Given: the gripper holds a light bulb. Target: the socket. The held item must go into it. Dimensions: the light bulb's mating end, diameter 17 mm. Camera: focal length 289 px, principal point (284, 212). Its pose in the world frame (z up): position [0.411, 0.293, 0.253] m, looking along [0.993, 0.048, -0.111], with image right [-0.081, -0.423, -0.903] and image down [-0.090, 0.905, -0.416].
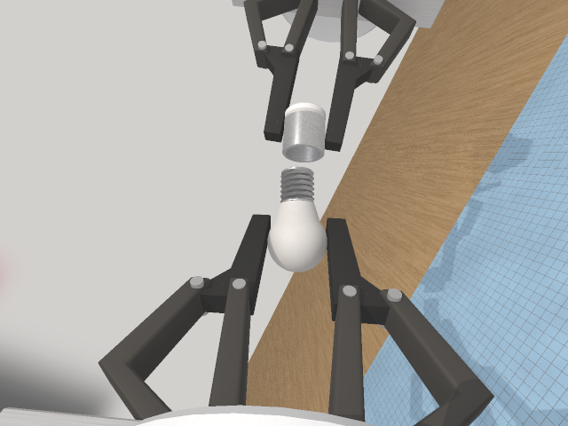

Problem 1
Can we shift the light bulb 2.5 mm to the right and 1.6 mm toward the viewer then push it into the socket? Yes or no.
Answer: No. Swing the light bulb's tail end 2.9° to the left, pivoting on its leading end. Then make that move, and guide it straight in.

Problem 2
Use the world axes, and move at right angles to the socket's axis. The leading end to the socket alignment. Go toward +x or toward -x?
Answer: -x

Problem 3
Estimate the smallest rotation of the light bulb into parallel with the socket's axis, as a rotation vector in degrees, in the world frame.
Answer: [3, 1, -1]

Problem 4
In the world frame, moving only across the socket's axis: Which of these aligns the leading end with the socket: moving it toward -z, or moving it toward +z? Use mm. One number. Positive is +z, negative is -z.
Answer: -1.9

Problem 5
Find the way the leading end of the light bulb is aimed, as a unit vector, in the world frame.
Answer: [0.33, -0.87, 0.37]
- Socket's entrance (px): (303, 154)
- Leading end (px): (297, 172)
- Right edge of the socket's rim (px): (320, 155)
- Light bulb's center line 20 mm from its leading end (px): (297, 211)
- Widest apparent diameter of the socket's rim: 35 px
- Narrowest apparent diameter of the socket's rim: 15 px
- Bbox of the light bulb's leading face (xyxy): [282, 166, 312, 178]
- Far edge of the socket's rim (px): (302, 161)
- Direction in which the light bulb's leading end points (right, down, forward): [0.01, -0.97, 0.24]
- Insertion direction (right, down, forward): [0.06, -0.97, 0.24]
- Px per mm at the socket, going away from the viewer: 0.9
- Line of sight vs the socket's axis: 64.7°
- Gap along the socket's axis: 9.4 mm
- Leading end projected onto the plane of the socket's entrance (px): (298, 155)
